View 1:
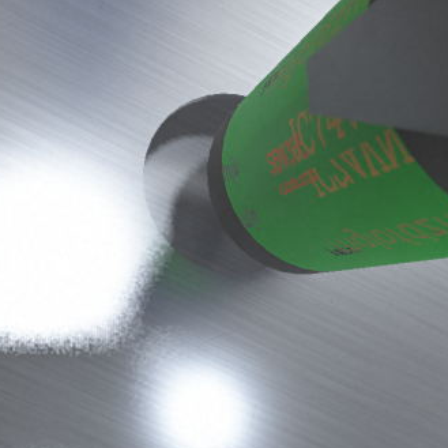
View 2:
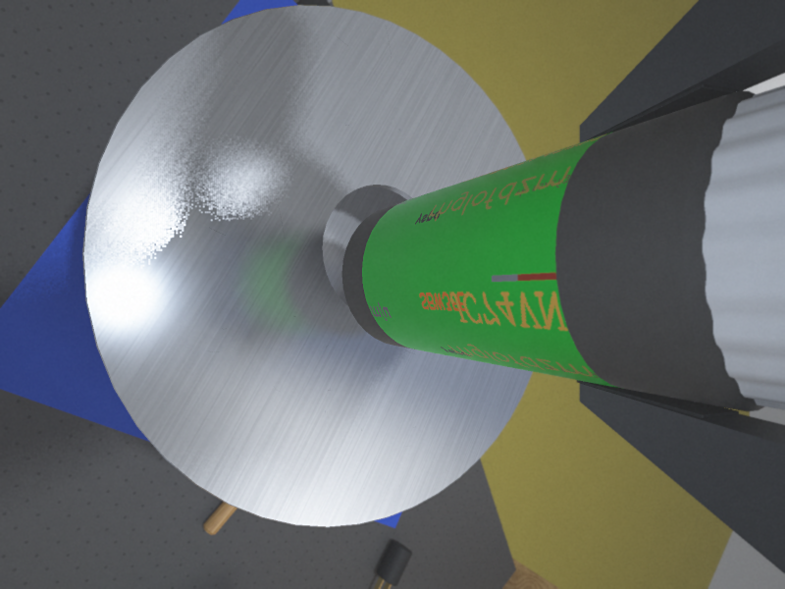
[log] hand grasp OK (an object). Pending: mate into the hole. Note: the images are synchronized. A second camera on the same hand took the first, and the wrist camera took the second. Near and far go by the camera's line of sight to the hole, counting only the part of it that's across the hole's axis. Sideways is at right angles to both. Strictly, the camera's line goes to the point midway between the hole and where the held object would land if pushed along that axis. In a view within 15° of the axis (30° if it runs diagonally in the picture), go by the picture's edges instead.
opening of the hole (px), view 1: [233, 179]
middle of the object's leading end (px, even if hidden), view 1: [294, 179]
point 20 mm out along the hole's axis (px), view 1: [251, 167]
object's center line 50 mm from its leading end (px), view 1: [376, 138]
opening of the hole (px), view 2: [385, 252]
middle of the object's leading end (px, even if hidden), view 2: [402, 276]
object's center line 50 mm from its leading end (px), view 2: [487, 270]
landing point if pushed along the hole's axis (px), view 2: [375, 278]
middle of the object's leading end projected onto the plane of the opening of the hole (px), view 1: [268, 192]

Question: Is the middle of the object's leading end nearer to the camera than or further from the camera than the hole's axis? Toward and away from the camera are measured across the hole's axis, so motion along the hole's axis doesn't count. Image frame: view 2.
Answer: nearer

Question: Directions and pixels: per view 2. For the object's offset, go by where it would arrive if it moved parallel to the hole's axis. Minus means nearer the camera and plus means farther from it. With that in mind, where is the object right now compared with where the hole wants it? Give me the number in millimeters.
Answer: -7.3 mm

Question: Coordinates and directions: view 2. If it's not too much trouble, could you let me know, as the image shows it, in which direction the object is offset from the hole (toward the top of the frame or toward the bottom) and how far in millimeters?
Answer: Toward the bottom of the frame, 11.6 mm

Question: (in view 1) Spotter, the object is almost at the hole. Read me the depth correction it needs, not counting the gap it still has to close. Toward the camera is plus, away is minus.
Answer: +9.1 mm

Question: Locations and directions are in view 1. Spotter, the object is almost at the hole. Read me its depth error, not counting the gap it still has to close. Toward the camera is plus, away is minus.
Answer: -9.1 mm
